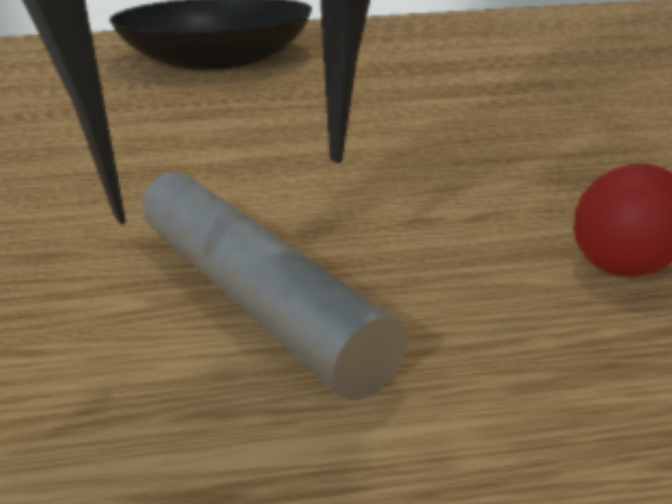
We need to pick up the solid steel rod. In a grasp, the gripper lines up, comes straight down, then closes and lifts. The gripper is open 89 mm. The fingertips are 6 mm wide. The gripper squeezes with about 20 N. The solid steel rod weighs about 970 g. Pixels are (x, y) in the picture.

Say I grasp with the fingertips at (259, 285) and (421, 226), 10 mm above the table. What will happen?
A finger hits the solid steel rod on the way in.
